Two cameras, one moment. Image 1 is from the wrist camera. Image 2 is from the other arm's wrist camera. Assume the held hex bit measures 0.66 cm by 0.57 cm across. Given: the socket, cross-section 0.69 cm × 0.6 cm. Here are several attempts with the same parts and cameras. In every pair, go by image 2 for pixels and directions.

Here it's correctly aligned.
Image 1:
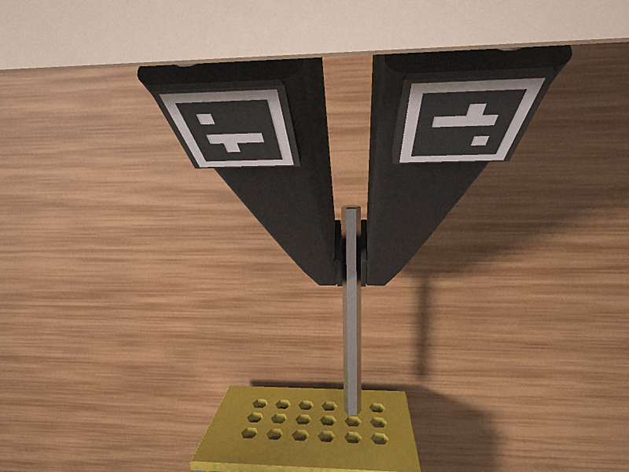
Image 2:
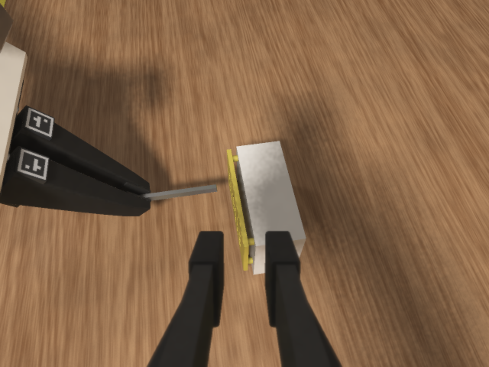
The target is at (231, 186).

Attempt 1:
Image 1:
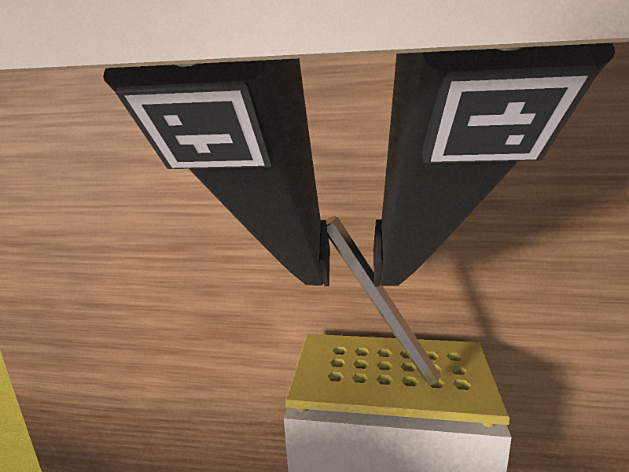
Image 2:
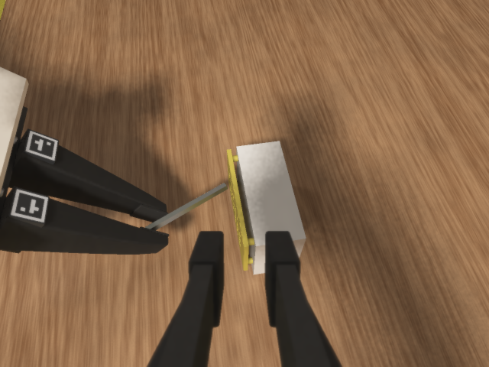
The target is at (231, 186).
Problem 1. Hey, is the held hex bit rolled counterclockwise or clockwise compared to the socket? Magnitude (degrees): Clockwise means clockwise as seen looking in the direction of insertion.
1° counterclockwise

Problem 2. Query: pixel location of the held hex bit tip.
(225, 186)

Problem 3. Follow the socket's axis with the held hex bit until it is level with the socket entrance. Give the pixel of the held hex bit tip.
(231, 185)

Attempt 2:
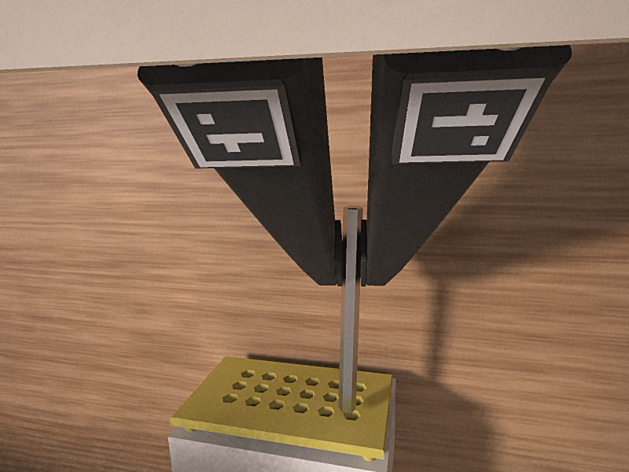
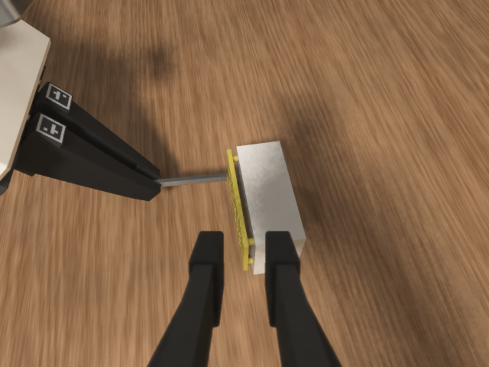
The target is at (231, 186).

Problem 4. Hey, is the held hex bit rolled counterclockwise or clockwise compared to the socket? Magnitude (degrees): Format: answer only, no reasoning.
6° counterclockwise

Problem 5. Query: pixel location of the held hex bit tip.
(226, 177)

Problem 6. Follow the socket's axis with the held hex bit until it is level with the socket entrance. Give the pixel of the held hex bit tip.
(229, 176)

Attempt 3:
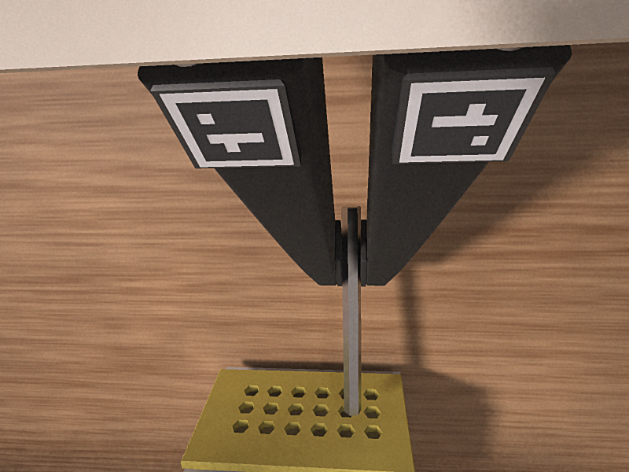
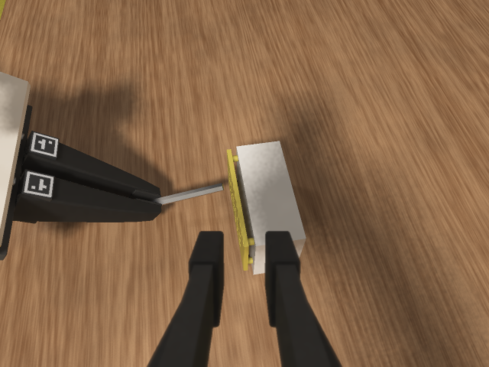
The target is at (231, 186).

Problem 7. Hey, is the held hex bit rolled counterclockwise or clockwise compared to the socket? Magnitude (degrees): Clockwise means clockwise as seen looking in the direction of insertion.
10° counterclockwise

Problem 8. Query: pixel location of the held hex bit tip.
(223, 186)

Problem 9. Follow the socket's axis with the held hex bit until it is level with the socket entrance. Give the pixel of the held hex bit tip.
(231, 185)

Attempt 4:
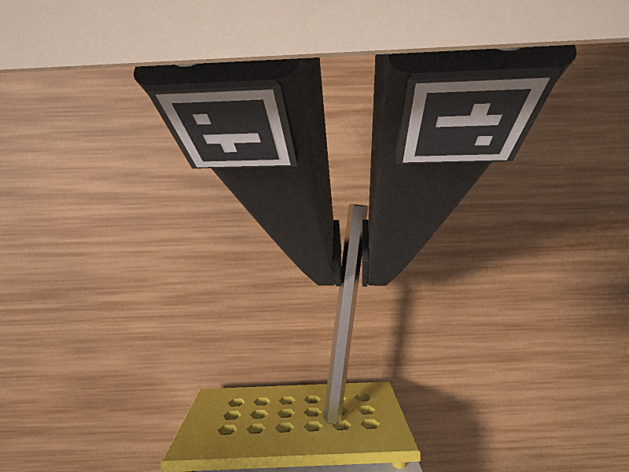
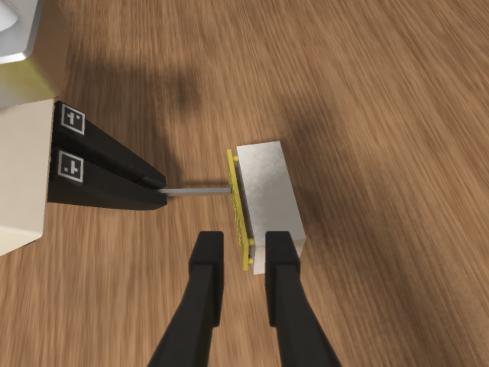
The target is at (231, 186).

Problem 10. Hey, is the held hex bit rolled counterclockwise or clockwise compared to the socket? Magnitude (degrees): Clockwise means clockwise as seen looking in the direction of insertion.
7° clockwise

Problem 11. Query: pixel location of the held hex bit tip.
(231, 191)

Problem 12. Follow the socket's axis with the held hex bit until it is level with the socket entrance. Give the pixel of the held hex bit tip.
(232, 191)
